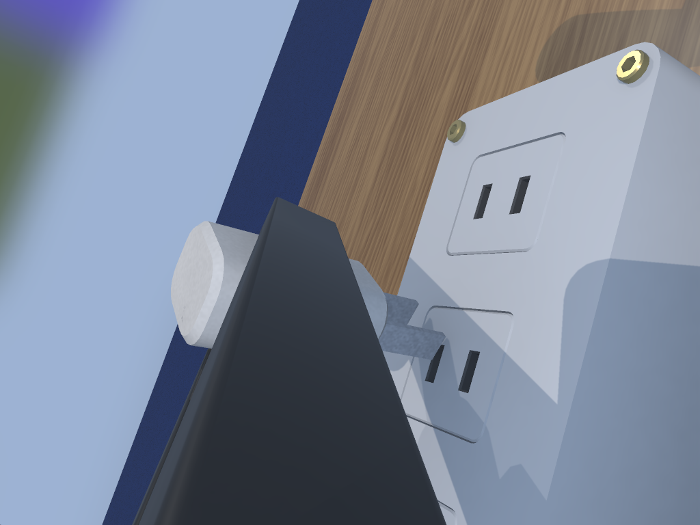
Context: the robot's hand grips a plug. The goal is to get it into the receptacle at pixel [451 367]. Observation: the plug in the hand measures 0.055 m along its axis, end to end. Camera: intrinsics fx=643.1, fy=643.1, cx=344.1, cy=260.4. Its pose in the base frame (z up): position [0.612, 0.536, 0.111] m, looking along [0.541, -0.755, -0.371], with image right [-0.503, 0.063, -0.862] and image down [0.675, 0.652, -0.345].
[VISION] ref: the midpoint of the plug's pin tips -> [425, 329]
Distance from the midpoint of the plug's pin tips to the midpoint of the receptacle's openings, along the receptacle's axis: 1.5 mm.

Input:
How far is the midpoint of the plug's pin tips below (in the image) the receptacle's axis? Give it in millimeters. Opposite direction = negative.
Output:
-5.6
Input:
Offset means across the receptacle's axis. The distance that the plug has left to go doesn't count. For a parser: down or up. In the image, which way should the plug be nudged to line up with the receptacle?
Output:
down
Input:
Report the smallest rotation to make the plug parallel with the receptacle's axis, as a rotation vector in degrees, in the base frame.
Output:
[11, 0, 0]
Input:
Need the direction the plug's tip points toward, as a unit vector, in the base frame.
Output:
[0.01, -0.19, -0.98]
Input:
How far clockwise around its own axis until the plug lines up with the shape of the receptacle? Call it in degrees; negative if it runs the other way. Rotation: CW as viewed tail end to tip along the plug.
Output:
-29.3
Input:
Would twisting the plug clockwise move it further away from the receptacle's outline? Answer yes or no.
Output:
Yes
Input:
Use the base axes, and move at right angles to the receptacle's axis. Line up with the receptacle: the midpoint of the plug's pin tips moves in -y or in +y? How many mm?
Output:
+y, 12.9 mm
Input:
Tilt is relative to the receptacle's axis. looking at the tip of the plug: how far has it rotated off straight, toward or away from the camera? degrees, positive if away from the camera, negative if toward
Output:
+8.9°
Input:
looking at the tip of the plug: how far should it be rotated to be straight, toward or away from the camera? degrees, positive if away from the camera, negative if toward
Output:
-8.9°
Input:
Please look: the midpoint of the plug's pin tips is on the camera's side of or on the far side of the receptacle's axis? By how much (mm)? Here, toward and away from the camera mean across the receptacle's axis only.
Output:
Far side, 12.2 mm
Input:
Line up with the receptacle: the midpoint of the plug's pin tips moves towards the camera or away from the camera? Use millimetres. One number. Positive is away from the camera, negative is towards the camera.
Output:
-12.2
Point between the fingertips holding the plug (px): [271, 282]
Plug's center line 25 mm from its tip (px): [330, 309]
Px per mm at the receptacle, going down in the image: 4.9
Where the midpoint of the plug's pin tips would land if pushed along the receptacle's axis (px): [430, 331]
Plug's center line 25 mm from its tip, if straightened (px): [327, 292]
